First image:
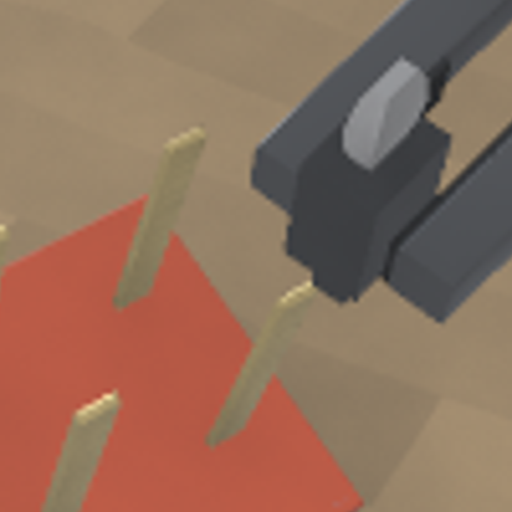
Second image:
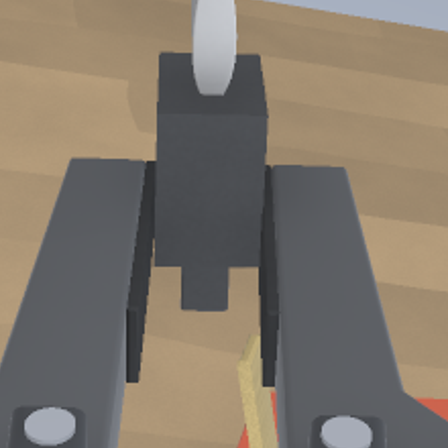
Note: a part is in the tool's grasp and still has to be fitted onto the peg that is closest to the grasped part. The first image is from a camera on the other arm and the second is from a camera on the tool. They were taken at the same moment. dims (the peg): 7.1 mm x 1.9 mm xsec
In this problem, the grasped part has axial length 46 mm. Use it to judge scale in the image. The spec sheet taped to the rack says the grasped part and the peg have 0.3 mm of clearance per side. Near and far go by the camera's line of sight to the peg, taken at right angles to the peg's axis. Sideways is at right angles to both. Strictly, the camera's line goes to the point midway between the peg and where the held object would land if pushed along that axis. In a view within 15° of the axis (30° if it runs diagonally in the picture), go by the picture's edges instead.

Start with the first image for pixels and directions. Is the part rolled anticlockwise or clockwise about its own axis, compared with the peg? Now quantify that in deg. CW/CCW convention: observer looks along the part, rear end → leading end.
16.2° anticlockwise
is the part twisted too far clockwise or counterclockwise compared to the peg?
counterclockwise
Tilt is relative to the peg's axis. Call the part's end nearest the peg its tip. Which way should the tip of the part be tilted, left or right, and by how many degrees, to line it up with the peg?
Left, 9.0 degrees
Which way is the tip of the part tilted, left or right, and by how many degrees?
Right, 9.0 degrees
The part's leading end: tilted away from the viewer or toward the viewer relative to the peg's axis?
Toward
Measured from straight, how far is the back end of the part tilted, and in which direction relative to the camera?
4.6°, away from the camera
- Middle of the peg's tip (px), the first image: [298, 294]
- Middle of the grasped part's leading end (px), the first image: [348, 272]
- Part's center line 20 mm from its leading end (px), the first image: [367, 194]
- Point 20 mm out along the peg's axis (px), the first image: [328, 237]
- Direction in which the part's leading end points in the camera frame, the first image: [-0.14, 0.61, 0.78]
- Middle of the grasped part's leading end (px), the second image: [203, 288]
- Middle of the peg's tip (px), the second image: [249, 347]
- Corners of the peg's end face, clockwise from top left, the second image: [248, 333], [261, 333], [249, 363], [236, 362]
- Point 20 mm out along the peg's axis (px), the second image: [230, 221]
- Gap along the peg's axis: 11.7 mm
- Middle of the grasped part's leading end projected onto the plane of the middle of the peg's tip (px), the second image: [215, 361]
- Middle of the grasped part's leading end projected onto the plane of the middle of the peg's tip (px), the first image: [329, 304]
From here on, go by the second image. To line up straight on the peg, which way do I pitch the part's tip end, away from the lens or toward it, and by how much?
Toward the lens, 3.1°
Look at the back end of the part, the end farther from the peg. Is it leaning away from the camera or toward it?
Toward it
